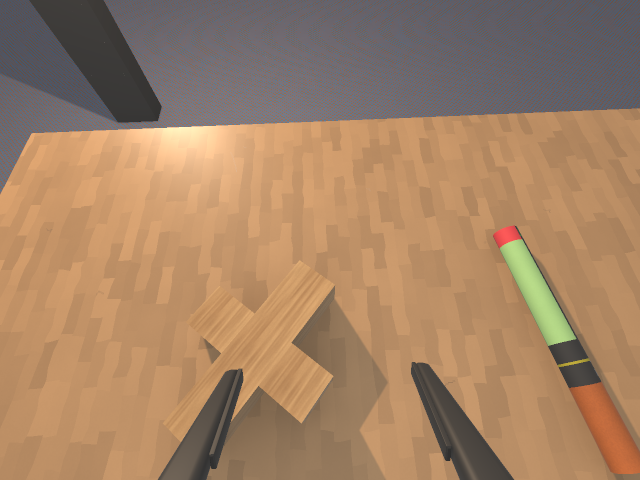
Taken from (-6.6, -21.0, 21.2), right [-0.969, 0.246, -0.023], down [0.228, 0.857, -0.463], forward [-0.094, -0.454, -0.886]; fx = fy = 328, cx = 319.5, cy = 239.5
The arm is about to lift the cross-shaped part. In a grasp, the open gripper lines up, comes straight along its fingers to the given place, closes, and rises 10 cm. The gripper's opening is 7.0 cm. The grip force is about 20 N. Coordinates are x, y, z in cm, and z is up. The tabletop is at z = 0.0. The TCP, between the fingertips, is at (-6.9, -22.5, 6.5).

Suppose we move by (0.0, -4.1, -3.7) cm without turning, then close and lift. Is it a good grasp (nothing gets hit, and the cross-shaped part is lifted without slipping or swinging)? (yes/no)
no

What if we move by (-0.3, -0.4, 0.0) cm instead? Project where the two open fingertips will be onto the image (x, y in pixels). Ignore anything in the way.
(248, 361) and (414, 355)

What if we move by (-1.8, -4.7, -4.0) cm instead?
(278, 289) and (395, 285)

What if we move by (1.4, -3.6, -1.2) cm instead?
(210, 308) and (351, 302)

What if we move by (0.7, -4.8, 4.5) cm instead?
(178, 228) and (371, 220)
